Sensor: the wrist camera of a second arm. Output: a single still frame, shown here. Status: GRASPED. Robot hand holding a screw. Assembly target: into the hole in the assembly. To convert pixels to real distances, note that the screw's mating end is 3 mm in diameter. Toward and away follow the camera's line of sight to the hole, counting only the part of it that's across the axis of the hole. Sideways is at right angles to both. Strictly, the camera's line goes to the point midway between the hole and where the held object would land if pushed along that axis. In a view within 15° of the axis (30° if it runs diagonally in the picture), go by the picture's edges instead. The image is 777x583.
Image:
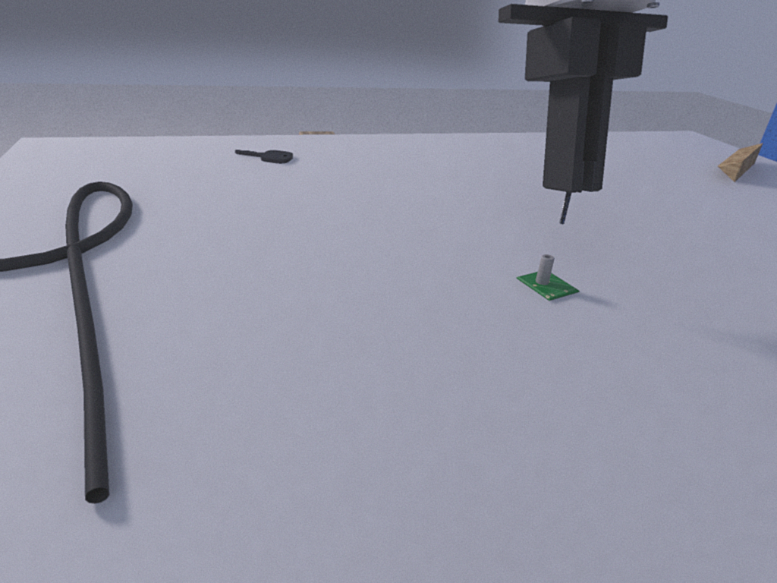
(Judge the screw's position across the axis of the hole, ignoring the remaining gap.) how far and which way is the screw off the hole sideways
2.6 mm right
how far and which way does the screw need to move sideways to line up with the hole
2.6 mm left
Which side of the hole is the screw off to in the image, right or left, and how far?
Right, 2.6 mm
